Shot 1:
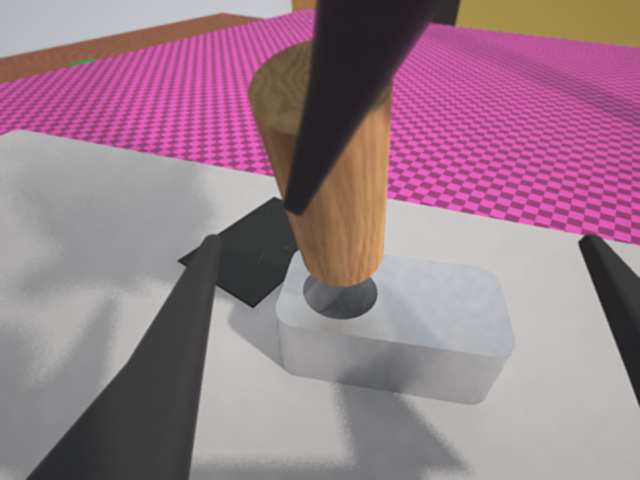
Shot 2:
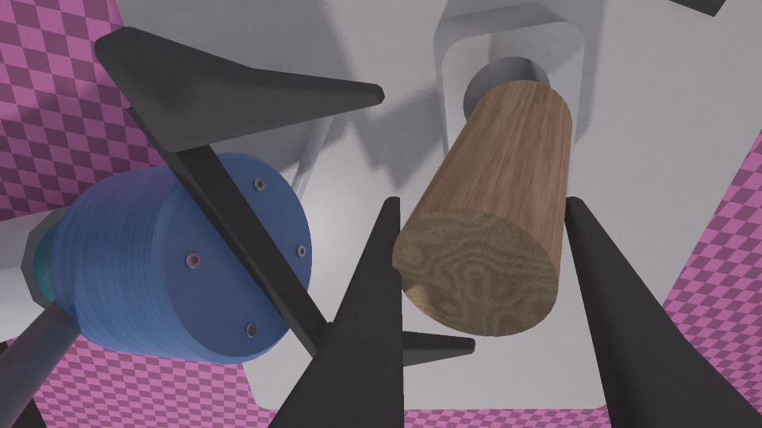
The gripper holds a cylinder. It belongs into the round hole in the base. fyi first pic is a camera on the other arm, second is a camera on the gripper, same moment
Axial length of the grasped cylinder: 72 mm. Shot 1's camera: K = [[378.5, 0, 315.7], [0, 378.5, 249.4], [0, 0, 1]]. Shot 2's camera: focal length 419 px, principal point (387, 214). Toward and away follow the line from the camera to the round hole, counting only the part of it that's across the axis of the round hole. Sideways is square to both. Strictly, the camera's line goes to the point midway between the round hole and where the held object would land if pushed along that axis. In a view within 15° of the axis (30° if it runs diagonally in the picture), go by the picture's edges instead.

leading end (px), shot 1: (342, 249)
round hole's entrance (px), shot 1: (340, 290)
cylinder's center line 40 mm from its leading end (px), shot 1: (332, 179)
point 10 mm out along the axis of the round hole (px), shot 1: (341, 272)
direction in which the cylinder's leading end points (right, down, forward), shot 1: [0.13, 0.48, 0.87]
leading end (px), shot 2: (519, 128)
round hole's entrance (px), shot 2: (506, 101)
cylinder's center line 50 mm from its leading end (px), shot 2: (490, 214)
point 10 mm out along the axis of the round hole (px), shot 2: (513, 111)
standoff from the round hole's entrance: 23.3 mm
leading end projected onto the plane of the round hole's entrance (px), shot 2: (502, 101)
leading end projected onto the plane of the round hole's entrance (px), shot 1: (339, 292)

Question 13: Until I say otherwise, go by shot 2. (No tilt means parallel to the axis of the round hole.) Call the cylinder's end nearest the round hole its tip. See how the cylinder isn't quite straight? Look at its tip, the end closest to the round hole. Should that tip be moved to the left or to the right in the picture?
Left

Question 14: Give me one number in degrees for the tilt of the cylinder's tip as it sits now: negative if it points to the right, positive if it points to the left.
-17°

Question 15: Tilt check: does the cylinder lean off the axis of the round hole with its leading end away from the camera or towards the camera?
away

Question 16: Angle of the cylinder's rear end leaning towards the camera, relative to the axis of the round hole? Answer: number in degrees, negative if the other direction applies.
14
